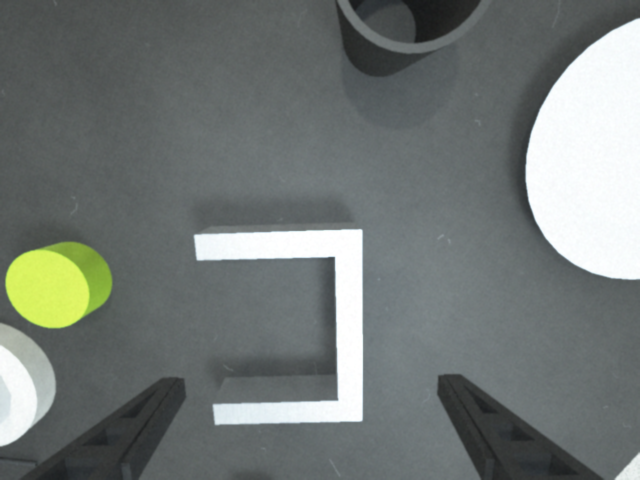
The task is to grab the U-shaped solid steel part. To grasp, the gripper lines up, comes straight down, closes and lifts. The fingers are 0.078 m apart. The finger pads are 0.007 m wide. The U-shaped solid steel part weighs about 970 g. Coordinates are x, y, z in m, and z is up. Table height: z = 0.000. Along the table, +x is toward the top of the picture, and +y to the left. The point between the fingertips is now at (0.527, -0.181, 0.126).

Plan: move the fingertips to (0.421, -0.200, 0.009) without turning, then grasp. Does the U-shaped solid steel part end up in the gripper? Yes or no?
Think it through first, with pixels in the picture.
Open fingertips: (289, 413) and (398, 411)
Their height above the table: 0.009 m
Way in: clear.
Between the pads: nothing. They close 0.006 m to the side of it.
Answer: No
